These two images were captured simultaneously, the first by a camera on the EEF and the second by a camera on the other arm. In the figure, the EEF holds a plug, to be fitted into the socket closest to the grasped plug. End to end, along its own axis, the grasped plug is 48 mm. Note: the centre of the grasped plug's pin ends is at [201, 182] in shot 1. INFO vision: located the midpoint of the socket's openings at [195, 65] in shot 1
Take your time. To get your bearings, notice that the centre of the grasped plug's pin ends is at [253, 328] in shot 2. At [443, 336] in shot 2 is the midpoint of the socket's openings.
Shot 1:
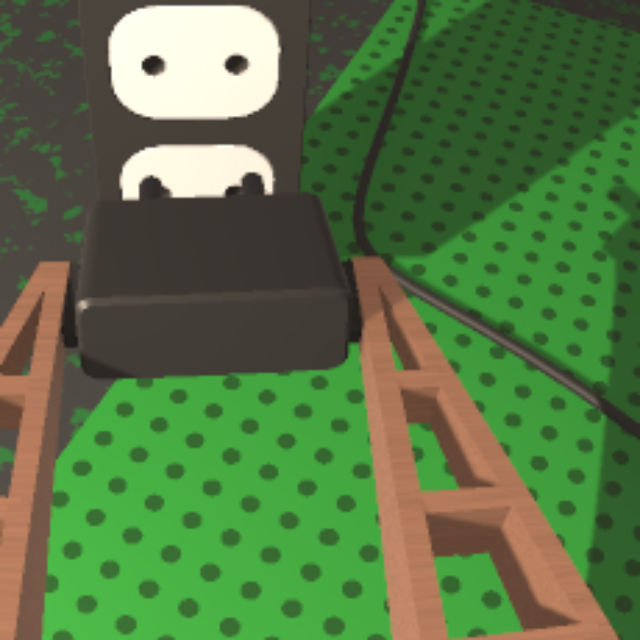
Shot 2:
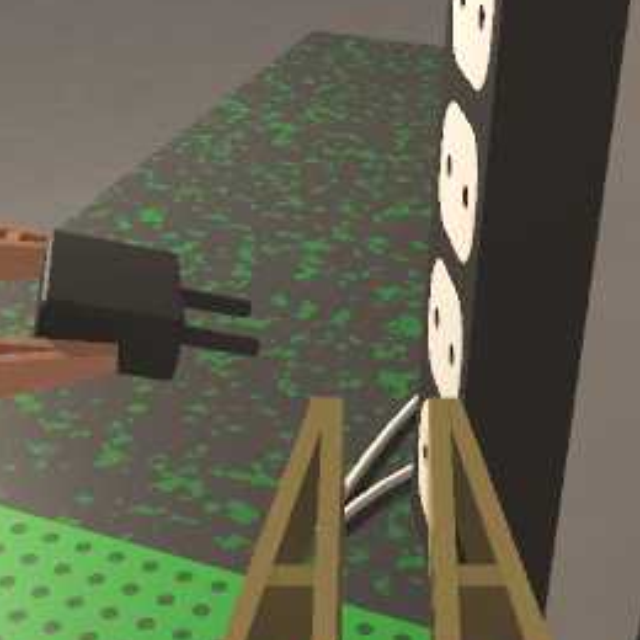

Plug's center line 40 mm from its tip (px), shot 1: [212, 305]
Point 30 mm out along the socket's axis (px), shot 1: [194, 147]
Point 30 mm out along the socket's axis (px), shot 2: [319, 339]
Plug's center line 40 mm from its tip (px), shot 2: [79, 298]
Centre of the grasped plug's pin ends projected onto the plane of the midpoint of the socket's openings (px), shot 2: [446, 324]
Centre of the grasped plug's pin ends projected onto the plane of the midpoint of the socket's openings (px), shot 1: [200, 50]
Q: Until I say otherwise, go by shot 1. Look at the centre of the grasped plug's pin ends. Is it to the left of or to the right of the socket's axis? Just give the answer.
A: Right
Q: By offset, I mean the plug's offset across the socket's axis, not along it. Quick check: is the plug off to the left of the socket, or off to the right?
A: It's off to the right.
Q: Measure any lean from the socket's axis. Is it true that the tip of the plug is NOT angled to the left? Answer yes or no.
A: no
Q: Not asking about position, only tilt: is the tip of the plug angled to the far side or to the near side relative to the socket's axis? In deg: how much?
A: Far side, 13°
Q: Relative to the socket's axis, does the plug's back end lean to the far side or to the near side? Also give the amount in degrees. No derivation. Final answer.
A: Near side, 13°
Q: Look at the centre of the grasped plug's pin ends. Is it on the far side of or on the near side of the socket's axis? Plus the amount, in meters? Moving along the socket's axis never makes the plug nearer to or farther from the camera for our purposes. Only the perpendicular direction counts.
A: Near side, 0.004 m
